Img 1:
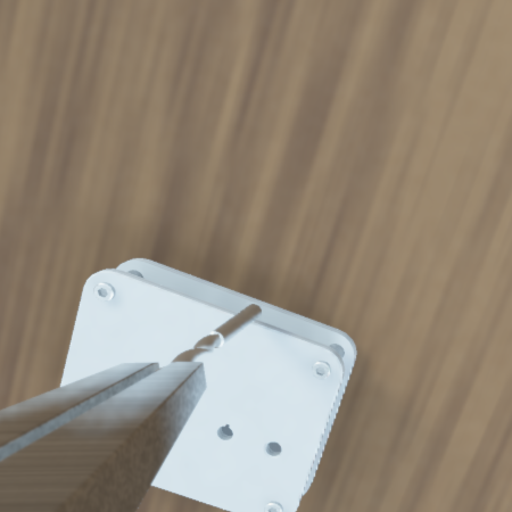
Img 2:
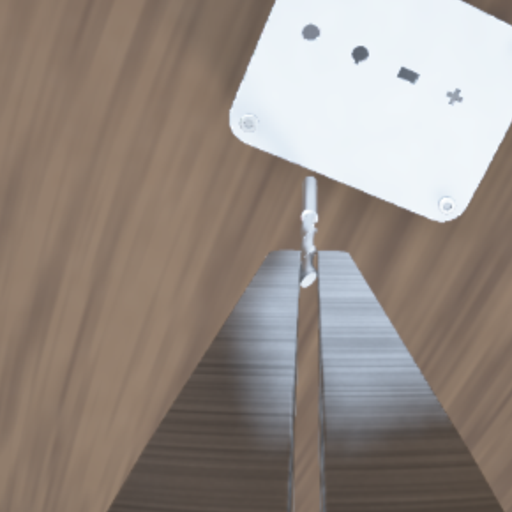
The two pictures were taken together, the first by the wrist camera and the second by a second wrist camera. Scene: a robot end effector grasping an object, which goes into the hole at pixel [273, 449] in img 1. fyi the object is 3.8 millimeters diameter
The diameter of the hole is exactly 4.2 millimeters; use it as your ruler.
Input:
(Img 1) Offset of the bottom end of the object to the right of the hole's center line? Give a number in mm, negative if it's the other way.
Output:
-0.7
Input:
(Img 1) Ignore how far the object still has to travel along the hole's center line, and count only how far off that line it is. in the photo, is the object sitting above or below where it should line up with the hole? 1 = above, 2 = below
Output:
1
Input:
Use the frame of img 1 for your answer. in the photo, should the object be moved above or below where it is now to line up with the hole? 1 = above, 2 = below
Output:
2
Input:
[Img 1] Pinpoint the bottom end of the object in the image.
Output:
(254, 310)
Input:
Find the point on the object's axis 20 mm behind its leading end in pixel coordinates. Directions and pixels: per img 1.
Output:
(220, 335)
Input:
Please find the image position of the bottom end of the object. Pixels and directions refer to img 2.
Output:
(309, 182)
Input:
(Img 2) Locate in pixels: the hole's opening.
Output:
(310, 32)
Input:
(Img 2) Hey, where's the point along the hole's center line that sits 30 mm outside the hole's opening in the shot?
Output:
(310, 51)
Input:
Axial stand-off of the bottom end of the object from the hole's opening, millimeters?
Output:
0.1 mm
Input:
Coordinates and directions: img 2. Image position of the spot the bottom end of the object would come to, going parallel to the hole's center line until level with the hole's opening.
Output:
(309, 182)
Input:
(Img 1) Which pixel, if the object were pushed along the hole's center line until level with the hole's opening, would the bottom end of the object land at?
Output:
(254, 310)
